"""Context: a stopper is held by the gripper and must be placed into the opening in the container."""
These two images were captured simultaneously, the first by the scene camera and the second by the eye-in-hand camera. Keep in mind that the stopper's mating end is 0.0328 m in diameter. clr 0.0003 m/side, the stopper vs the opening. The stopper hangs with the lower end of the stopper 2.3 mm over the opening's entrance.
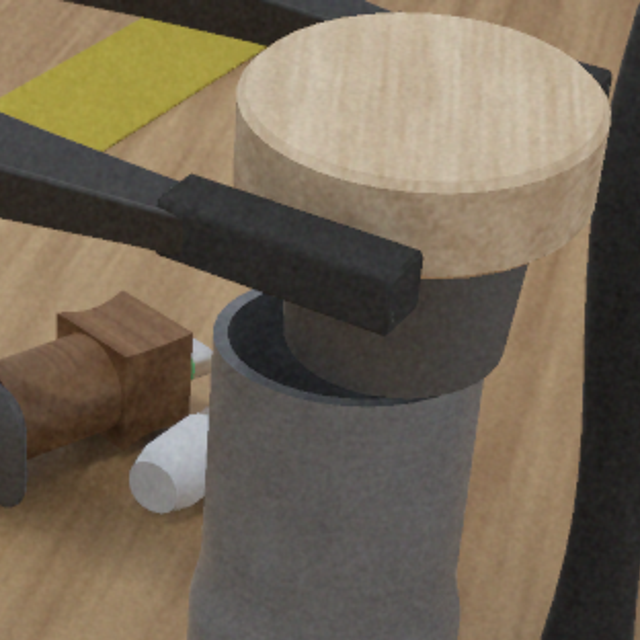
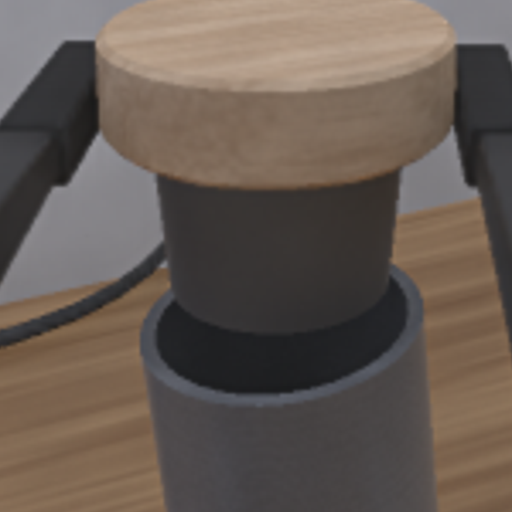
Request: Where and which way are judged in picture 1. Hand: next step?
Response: Swing the stopper's tail end 6° away from the viewer, pivoting on its bottom. Move the stopper 6 mm to the left and 2 mm away from the viewer. Then slide it straight in.
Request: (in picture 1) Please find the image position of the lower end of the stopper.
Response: (393, 334)
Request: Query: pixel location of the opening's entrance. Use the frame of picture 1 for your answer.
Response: (349, 337)
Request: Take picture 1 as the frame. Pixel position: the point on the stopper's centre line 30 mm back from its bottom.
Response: (417, 135)
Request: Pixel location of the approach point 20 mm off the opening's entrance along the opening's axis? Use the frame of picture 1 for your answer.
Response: (362, 203)
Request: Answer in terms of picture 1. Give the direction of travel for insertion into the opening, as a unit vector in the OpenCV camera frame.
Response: [0.00, 0.82, 0.57]
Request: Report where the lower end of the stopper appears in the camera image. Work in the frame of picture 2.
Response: (280, 276)
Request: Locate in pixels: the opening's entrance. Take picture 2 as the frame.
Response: (282, 316)
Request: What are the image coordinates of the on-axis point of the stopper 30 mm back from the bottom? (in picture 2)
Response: (278, 69)
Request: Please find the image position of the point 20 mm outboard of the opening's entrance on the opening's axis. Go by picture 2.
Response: (267, 181)
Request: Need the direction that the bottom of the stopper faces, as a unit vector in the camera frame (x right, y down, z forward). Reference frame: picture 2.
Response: [-0.01, 0.96, 0.26]
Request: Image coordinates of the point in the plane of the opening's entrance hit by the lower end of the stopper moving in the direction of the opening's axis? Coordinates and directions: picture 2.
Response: (282, 291)
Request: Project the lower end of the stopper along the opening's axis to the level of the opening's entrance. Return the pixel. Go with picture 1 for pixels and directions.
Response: (392, 349)
